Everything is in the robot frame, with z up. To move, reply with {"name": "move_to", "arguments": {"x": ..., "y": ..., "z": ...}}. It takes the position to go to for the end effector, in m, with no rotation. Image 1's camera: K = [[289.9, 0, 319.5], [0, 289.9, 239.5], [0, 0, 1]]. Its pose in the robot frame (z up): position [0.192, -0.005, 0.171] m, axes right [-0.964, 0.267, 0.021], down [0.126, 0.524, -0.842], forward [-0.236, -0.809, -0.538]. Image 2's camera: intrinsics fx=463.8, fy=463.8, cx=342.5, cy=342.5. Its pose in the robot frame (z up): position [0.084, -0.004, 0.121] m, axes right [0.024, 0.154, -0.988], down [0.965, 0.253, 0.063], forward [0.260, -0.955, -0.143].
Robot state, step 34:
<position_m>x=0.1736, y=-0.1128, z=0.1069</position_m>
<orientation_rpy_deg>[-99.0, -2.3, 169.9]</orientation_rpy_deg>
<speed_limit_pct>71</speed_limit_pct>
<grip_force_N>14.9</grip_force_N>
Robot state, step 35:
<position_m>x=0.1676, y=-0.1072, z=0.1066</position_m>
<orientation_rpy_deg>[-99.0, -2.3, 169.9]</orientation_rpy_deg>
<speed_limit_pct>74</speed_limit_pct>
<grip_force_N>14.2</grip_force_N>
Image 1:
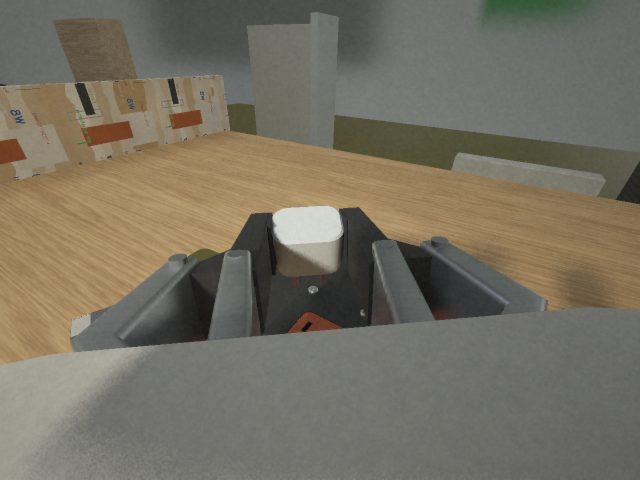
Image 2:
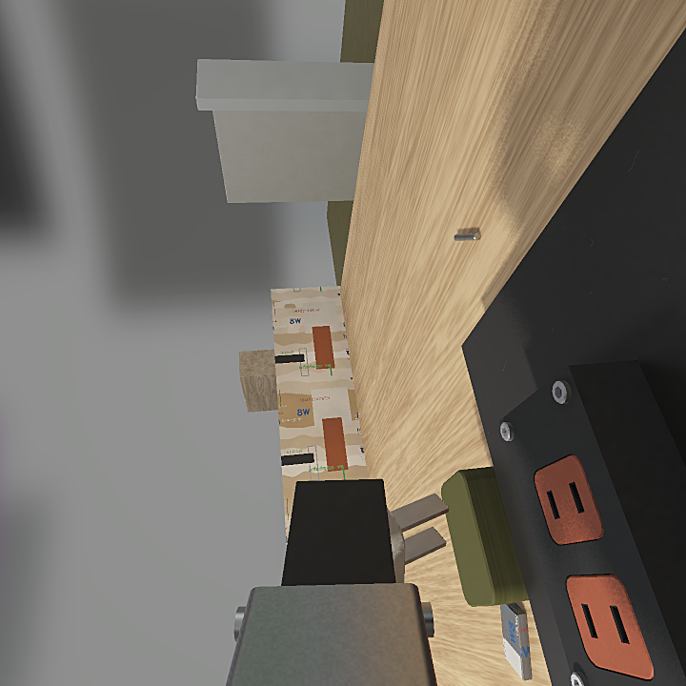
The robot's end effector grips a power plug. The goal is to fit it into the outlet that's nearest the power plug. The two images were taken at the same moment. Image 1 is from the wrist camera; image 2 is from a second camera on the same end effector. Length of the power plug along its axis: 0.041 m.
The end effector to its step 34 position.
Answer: {"name": "move_to", "arguments": {"x": 0.1736, "y": -0.1128, "z": 0.1069}}
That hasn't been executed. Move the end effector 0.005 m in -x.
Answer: {"name": "move_to", "arguments": {"x": 0.1626, "y": -0.1072, "z": 0.1066}}
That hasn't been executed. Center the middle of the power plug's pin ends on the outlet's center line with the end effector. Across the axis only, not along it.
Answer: {"name": "move_to", "arguments": {"x": 0.1643, "y": -0.1040, "z": 0.1066}}
